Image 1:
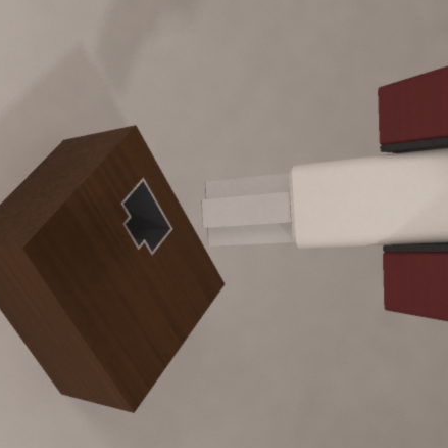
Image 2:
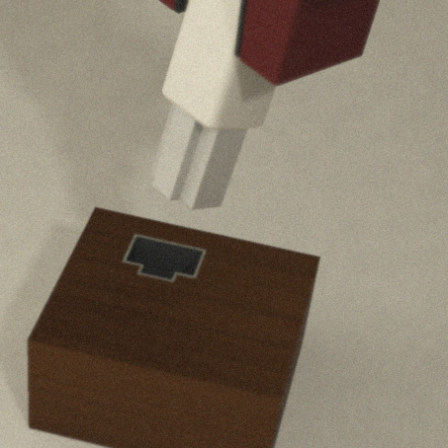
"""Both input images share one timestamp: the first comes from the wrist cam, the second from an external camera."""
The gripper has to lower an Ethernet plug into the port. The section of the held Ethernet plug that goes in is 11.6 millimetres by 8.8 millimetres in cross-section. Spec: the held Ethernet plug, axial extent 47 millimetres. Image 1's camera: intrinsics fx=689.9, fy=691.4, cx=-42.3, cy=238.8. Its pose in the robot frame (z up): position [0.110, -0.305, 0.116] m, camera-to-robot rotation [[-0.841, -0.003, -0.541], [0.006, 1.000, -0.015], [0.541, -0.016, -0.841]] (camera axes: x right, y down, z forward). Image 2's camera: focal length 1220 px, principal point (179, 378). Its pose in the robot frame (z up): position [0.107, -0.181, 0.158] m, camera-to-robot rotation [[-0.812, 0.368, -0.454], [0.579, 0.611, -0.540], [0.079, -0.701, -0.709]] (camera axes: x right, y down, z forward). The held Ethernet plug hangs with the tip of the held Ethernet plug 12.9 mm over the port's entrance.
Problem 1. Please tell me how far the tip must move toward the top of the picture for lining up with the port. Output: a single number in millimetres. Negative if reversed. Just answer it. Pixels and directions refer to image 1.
+0.3

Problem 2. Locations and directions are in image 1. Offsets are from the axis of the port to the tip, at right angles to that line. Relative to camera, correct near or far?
Near

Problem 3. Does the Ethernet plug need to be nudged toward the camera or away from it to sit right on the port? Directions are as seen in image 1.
Toward it

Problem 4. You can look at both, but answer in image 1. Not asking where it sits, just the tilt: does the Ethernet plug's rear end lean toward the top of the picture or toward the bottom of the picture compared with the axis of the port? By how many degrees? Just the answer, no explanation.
1 deg up

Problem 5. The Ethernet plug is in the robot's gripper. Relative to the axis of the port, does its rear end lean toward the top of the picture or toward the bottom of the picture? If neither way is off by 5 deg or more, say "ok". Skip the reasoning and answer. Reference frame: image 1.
ok

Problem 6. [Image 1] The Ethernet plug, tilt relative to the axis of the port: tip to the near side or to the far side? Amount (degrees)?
17 deg to the near side

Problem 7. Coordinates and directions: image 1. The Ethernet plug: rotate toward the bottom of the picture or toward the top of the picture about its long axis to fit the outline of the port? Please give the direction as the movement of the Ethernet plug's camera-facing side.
down

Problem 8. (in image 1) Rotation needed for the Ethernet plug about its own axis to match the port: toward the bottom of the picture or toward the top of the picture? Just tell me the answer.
down

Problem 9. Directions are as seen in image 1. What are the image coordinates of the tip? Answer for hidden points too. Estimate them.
(212, 214)

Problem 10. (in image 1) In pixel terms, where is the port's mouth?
(147, 216)

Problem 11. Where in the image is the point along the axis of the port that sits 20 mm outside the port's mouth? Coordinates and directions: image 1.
(236, 211)

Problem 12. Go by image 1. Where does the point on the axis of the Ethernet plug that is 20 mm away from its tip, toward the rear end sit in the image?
(333, 205)

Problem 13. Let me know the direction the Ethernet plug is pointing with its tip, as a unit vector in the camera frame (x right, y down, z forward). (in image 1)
[-0.76, 0.05, 0.65]

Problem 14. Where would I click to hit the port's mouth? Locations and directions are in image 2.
(164, 256)

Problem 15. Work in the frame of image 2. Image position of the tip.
(184, 191)

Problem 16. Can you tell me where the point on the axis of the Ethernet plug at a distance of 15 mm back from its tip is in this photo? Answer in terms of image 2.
(211, 110)

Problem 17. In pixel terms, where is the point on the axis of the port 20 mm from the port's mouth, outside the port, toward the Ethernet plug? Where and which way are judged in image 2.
(173, 161)

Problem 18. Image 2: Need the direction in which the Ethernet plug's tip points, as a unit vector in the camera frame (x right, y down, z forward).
[-0.28, 0.80, 0.53]

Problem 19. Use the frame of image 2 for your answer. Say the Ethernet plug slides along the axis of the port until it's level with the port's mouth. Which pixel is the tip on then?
(179, 250)

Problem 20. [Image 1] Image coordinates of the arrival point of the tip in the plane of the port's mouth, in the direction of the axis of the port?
(157, 217)

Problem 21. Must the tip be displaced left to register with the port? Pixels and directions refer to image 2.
yes
